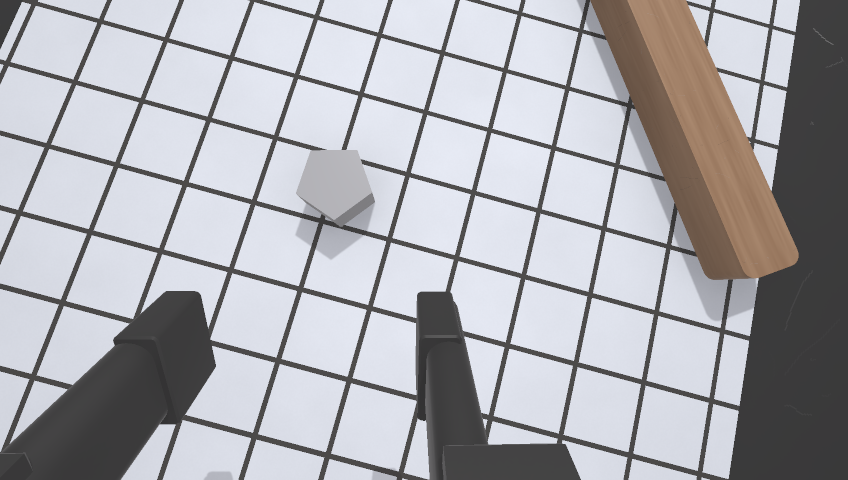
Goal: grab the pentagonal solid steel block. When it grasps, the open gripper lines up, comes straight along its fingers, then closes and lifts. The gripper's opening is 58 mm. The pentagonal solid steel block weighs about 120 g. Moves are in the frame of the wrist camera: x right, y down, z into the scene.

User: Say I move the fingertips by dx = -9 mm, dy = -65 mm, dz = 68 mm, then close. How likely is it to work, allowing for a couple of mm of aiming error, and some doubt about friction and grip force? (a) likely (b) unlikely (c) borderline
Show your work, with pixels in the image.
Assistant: Open fingertips: (271, 152) and (399, 155)
Their height above the table: 20 mm
Way in: clear.
The fingers overlap it by 6 mm from their tips.
Width at the pads: 30 mm
Once gripped, the pads press on it about 20° from head-on.
Weight: about 120 g
Center of mass: (337, 186)
The pads can hold that.
Answer: a
